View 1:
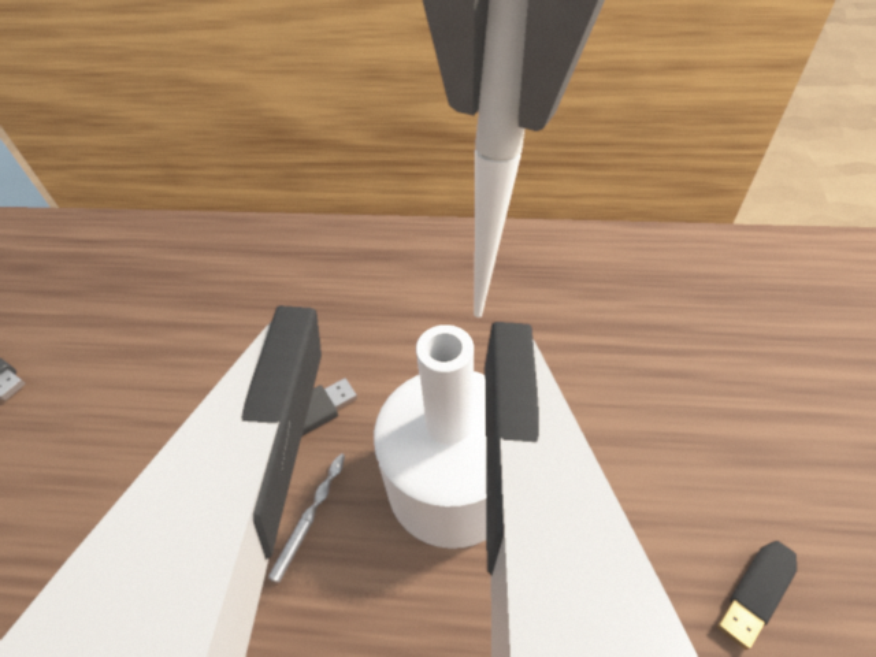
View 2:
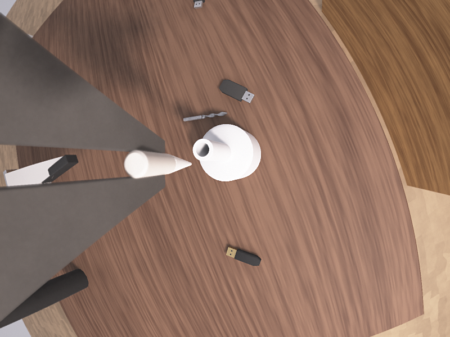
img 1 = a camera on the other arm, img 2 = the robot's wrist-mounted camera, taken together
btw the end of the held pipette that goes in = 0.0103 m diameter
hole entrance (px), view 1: (444, 347)
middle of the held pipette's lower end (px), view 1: (477, 314)
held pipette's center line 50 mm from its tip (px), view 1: (498, 146)
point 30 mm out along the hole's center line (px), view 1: (440, 284)
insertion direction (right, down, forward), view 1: [0.05, 0.61, 0.79]
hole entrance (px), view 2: (202, 149)
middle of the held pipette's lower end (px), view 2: (190, 163)
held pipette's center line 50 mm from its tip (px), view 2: (166, 163)
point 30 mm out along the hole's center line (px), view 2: (185, 147)
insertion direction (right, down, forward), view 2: [0.31, -0.02, 0.95]
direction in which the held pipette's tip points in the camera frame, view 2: [0.10, -0.02, 0.99]
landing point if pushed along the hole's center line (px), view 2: (202, 163)
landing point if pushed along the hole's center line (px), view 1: (477, 359)

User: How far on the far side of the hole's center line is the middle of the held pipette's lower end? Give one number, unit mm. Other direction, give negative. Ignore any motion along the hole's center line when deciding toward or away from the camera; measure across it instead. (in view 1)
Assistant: -5

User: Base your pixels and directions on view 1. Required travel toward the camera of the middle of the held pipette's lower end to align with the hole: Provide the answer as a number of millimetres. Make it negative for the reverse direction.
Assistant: -5

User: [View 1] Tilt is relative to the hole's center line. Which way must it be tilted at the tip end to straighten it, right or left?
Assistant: right

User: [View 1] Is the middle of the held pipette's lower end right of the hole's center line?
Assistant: yes

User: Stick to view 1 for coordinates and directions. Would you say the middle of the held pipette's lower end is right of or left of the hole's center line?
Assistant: right

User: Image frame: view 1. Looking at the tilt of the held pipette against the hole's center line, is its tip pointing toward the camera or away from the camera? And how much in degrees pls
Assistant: toward, 11°

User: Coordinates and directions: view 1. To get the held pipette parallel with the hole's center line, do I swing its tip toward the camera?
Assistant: no
